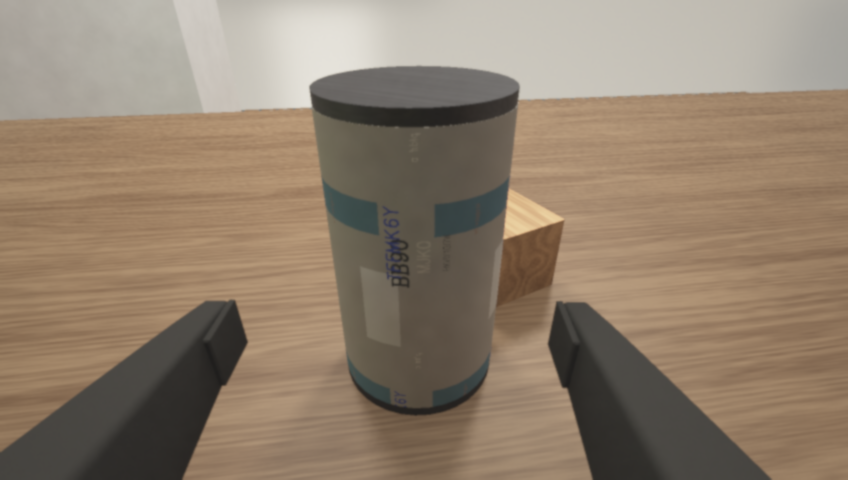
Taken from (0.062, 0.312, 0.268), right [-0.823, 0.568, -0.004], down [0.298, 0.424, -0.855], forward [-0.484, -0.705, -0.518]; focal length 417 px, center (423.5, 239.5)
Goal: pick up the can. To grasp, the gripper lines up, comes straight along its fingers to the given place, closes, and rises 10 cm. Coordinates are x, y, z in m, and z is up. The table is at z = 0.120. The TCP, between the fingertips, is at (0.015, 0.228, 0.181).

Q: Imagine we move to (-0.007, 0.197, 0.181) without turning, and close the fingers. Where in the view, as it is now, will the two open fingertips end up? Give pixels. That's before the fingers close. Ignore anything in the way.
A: (280, 253) and (525, 254)

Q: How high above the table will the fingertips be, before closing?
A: 0.061 m

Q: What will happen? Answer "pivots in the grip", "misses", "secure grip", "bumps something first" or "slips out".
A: secure grip
